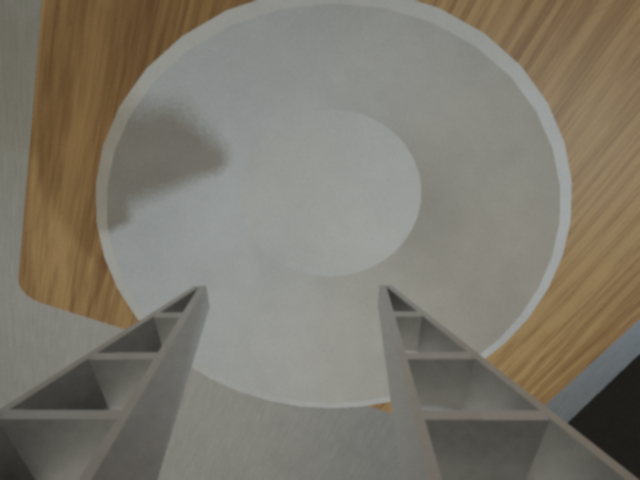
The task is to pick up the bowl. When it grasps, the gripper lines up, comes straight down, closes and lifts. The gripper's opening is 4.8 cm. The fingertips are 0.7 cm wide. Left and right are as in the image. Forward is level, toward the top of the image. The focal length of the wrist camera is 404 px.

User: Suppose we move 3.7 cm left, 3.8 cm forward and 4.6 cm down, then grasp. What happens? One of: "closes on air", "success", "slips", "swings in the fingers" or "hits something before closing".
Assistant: swings in the fingers

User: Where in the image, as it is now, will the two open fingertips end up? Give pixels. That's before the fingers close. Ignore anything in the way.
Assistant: [117, 119] and [260, 117]

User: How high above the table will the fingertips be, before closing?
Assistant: 3.4 cm
